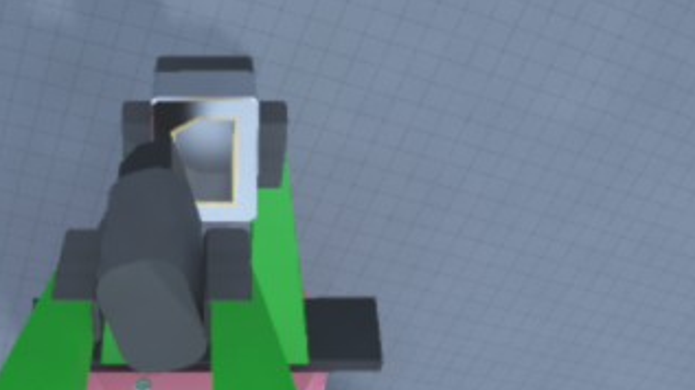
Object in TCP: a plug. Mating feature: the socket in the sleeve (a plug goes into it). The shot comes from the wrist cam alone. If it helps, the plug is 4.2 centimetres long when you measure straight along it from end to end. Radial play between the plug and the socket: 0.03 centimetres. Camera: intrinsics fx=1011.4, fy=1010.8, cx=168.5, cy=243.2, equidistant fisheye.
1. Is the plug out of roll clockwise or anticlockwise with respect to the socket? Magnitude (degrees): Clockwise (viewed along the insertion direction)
Anticlockwise, 17°

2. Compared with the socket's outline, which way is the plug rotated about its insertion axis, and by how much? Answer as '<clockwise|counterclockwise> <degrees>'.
counterclockwise 17

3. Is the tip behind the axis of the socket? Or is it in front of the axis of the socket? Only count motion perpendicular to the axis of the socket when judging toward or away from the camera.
In front

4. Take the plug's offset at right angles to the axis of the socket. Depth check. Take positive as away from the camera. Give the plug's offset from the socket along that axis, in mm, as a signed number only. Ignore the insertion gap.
-3.0
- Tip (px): (158, 184)
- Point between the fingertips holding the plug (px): (157, 247)
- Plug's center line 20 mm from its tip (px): (155, 241)
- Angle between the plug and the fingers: 1°
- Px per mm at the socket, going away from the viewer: 4.6
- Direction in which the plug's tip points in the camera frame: [0.01, -0.51, 0.86]
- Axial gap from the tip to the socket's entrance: 15.7 mm
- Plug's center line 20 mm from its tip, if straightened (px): (153, 242)
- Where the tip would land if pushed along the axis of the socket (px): (161, 146)
